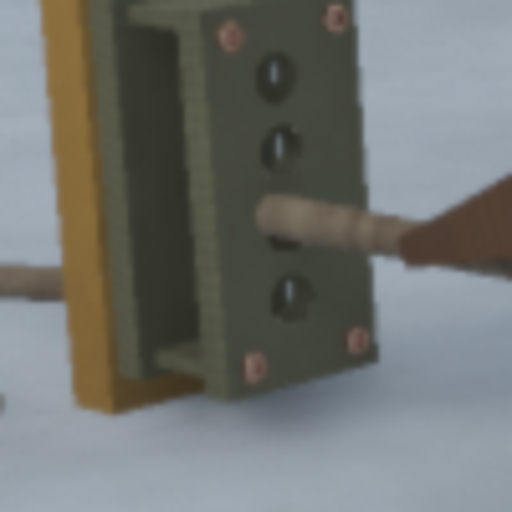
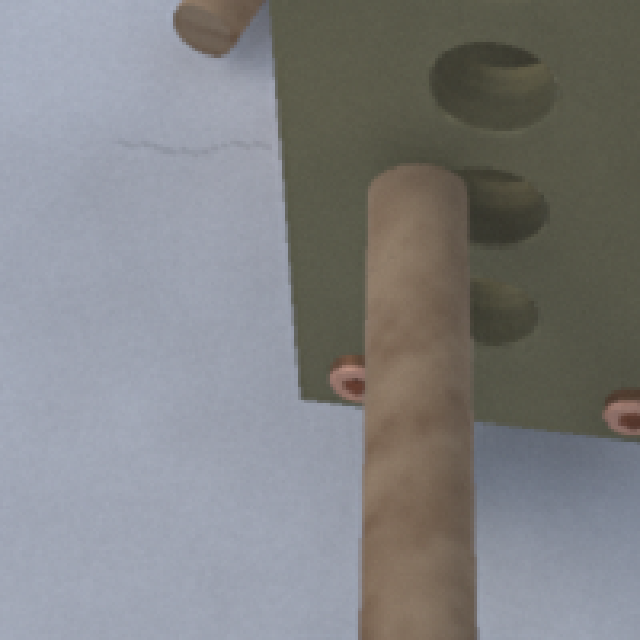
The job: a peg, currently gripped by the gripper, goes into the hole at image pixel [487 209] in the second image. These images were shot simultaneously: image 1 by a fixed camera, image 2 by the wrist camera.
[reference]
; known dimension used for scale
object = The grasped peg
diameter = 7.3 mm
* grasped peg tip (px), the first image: (271, 214)
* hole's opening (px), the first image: (287, 225)
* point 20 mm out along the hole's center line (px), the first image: (360, 240)
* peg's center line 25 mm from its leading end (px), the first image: (379, 234)
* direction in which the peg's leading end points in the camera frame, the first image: [-0.83, -0.16, 0.54]
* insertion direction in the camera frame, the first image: [-0.74, -0.15, 0.66]
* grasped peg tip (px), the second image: (418, 194)
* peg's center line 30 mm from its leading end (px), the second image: (418, 575)
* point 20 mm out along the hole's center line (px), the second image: (452, 437)
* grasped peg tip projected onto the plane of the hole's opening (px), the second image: (421, 174)
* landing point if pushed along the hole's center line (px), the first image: (263, 213)
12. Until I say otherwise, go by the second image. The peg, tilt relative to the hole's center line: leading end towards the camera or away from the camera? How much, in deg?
towards, 1°
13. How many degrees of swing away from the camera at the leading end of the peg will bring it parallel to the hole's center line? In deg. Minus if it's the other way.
1
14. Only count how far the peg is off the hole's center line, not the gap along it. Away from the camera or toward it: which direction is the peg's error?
Toward the camera.
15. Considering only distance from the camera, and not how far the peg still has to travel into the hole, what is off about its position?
It is too close to the camera
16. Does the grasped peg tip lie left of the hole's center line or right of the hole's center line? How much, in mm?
left, 5.2 mm
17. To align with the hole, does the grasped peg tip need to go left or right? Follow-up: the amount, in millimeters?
right, 5.2 mm
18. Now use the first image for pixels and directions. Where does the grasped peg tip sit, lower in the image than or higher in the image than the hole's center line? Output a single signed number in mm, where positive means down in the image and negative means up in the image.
-1.4
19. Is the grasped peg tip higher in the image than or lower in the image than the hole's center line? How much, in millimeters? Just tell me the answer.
higher, 1.4 mm
